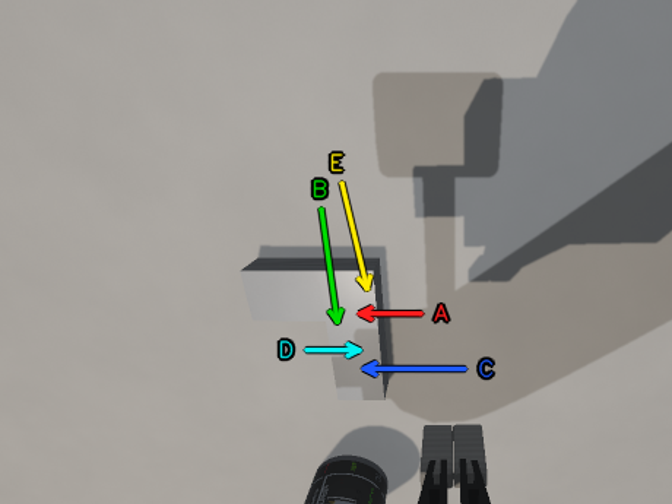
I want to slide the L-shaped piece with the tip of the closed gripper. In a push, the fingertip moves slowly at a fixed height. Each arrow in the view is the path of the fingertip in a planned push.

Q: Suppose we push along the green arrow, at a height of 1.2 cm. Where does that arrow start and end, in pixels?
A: From (321, 209) to (337, 322)

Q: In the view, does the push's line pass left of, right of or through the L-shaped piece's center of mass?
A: Through it

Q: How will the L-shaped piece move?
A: It slides along with almost no turn.
